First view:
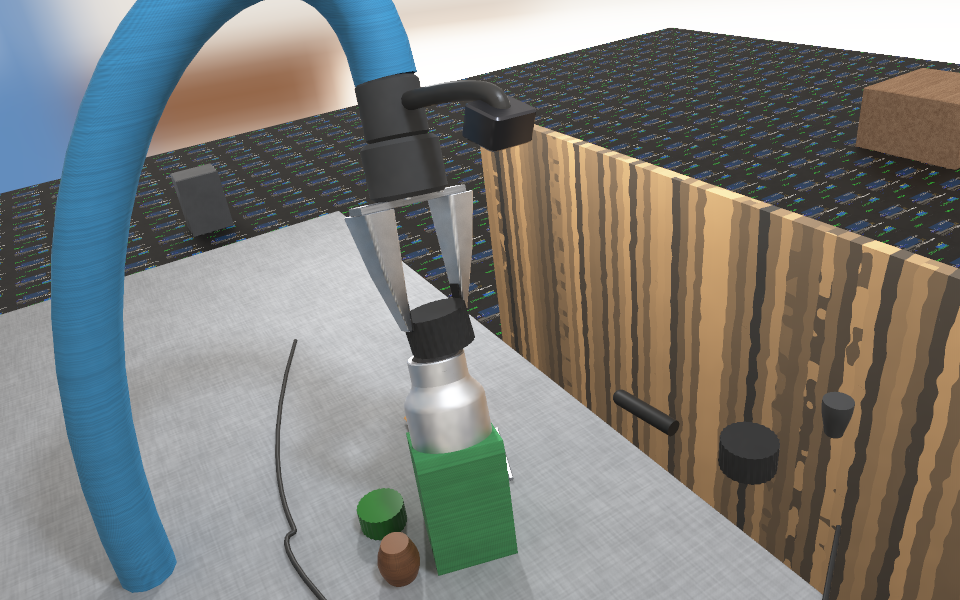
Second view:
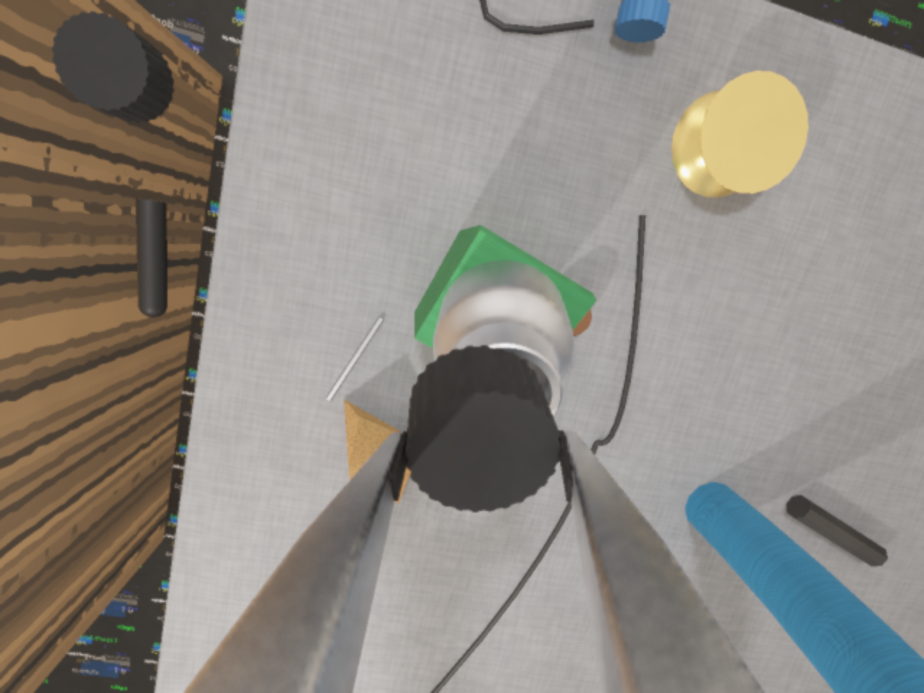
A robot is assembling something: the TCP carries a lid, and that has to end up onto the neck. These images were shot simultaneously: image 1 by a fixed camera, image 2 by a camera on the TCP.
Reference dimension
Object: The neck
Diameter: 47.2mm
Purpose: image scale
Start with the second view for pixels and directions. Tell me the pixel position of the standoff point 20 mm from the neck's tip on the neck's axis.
(504, 427)
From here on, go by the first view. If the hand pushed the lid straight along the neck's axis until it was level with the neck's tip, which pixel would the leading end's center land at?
(445, 350)
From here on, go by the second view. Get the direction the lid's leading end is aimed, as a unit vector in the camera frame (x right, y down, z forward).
[-0.06, -0.47, 0.88]
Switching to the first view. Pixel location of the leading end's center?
(443, 345)
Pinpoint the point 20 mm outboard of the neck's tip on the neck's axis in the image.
(430, 331)
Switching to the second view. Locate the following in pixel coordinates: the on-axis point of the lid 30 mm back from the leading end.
(483, 454)
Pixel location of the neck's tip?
(503, 395)
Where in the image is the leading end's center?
(476, 403)
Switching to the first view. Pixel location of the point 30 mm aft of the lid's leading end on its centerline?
(433, 311)
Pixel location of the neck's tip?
(435, 355)
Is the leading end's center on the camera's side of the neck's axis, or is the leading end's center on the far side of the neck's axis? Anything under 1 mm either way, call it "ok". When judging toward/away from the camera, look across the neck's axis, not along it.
far side
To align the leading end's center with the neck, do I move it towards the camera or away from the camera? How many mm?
towards, 6.9 mm
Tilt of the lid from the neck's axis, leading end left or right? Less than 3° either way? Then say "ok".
right
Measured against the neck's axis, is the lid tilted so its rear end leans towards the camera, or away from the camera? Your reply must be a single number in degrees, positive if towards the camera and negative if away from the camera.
5
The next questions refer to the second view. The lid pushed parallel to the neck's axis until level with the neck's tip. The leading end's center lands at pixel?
(477, 396)
